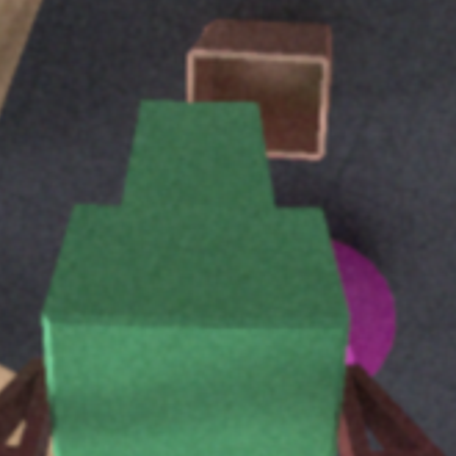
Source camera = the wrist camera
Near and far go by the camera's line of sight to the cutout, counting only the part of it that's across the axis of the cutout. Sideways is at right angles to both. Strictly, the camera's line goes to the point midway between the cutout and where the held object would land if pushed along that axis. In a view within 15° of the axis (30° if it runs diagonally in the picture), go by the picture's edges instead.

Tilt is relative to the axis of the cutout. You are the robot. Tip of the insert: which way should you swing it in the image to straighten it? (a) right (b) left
a

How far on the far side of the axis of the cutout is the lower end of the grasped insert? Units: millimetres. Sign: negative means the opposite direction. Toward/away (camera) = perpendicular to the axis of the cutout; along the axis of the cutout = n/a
+12.6

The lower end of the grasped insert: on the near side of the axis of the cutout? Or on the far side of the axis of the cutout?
far side

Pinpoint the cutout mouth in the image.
[256, 105]

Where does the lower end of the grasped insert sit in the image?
[199, 140]

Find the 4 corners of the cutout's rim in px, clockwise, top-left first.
[193, 55], [323, 62], [318, 154], [192, 146]

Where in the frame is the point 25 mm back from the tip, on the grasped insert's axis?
[198, 180]

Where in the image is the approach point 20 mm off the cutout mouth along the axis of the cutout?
[248, 130]

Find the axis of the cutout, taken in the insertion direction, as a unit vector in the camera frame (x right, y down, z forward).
[0.13, -0.20, 0.97]

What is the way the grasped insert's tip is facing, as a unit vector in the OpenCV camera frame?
[-0.02, -0.25, 0.97]

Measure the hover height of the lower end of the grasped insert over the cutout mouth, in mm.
4.0

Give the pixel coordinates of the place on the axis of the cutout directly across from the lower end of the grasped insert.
[255, 110]

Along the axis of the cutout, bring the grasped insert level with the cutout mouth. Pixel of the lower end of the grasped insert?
[201, 135]
